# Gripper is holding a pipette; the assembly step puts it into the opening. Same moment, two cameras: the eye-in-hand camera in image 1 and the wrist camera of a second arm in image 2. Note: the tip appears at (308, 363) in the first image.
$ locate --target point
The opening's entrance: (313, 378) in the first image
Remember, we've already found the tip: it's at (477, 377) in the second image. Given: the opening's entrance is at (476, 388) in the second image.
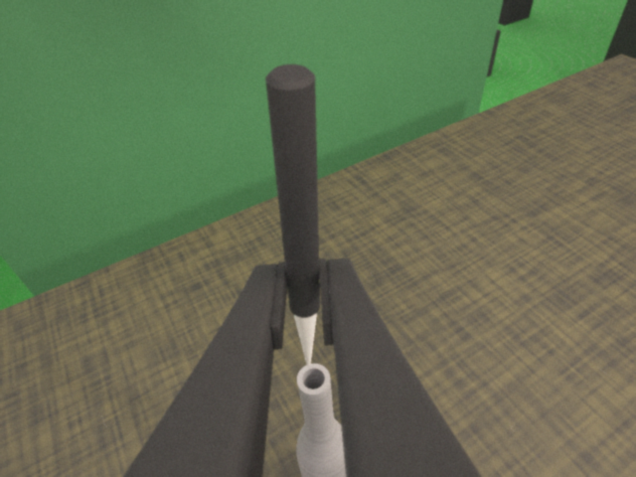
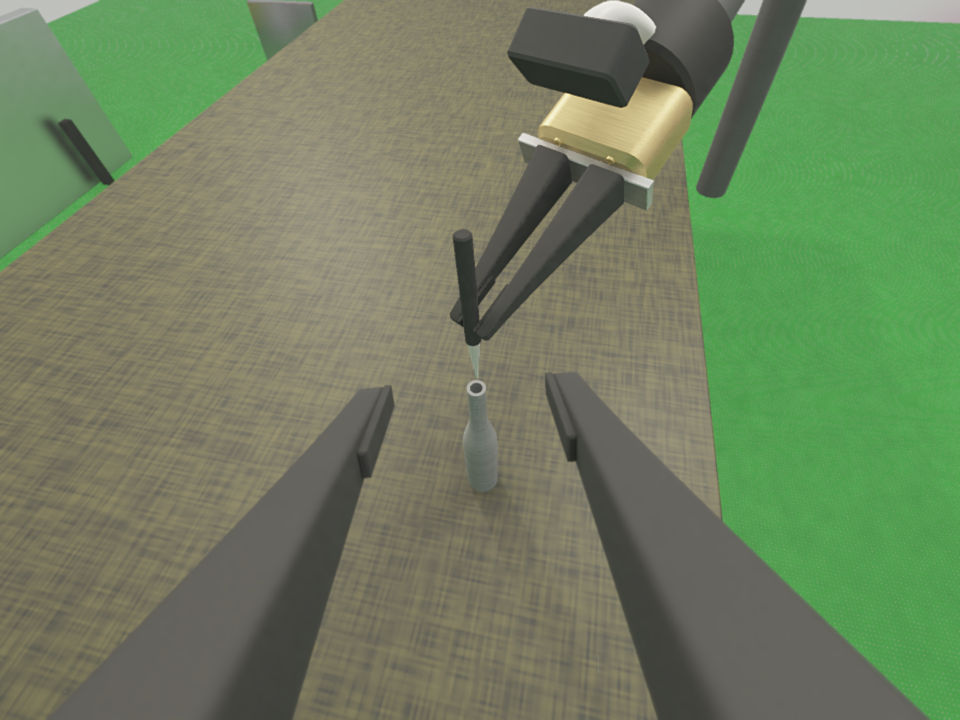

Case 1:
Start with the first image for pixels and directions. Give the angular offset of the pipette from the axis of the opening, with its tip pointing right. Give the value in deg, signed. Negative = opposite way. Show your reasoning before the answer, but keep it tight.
Tip at (308, 363)
50 mm back along its center line: (302, 273)
If it were straight, that would be at (294, 271)
The difference has a component of 7.7 px right
At about 3.62 px/mm, that's 7.7 / 3.62 = 2.1 mm
Its top leans asin(2.1 / 50) = 2° that way, so its tip points left
Answer: -2

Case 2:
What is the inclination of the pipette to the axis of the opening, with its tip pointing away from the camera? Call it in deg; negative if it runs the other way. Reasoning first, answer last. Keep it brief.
Tip at (308, 363)
50 mm back along its center line: (302, 273)
If it were straight, that would be at (294, 271)
The difference has a component of 2.4 px closer to the camera
At about 2.74 px/mm, that's 2.4 / 2.74 = 0.9 mm
Its top leans asin(0.9 / 50) = 1° that way, so its tip points farther from the camera
Answer: 1

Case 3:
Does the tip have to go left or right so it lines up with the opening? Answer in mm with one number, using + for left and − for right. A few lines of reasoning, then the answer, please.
Tip at (308, 363), opening at (313, 378)
Gap along the axis ≈ 12.3 mm
Pushed straight in, it lands at (310, 379)
Its miss has a component of 2.8 px left
Scale that way ≈ 2.67 px/mm
Offset = 2.8 / 2.67 = 1.0 mm
Answer: -1.0
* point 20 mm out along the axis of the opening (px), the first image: (309, 350)
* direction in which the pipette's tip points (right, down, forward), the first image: [0.01, 0.70, 0.71]
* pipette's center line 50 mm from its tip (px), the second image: (471, 322)
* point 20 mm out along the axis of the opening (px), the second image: (475, 369)
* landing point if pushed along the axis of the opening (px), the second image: (477, 388)

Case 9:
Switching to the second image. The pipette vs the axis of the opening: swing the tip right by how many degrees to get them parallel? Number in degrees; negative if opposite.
-1
